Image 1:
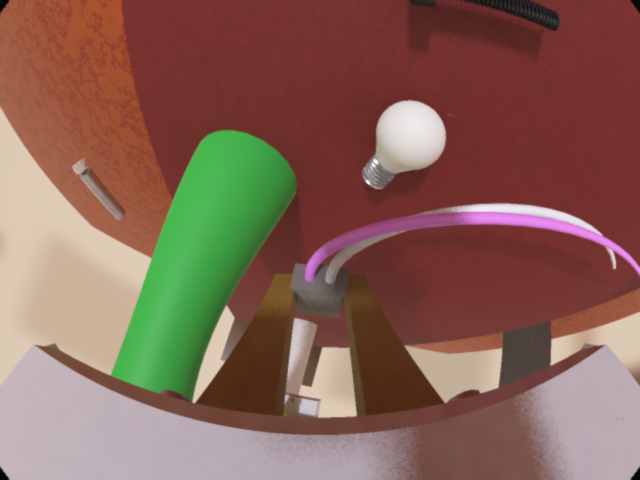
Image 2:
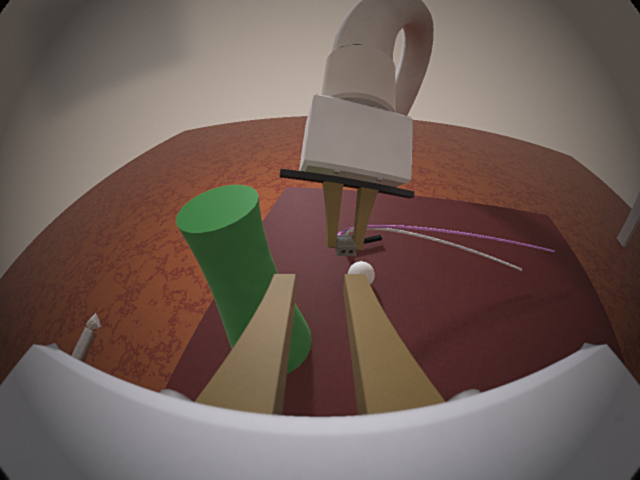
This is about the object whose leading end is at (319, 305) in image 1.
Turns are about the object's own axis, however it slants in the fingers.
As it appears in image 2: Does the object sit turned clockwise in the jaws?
No
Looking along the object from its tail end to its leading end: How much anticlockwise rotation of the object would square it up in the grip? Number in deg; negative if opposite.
6
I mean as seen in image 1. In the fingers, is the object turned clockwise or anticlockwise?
Clockwise
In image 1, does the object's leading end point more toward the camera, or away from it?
Away
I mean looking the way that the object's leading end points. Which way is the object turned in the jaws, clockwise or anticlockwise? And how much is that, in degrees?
Clockwise, 6°
